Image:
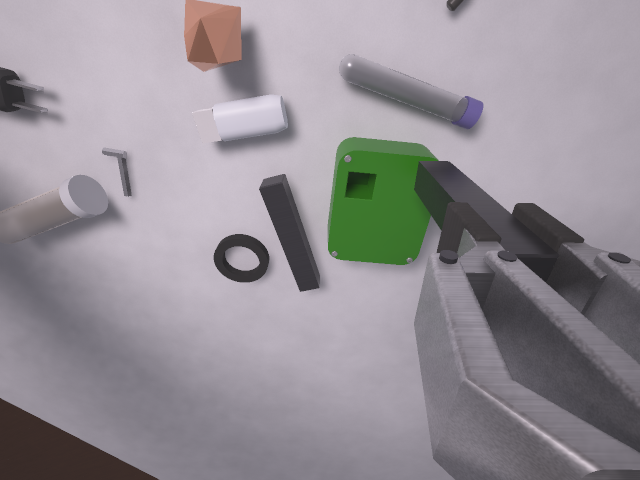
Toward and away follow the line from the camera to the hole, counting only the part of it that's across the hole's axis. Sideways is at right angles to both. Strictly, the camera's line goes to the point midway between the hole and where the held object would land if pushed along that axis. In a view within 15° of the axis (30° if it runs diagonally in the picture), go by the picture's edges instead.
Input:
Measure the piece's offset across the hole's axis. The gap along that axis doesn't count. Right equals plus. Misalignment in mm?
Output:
39 mm
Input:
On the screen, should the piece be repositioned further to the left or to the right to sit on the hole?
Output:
It should be repositioned further to the left.
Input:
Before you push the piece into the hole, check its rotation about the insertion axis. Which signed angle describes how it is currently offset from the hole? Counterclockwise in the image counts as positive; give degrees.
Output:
+5°
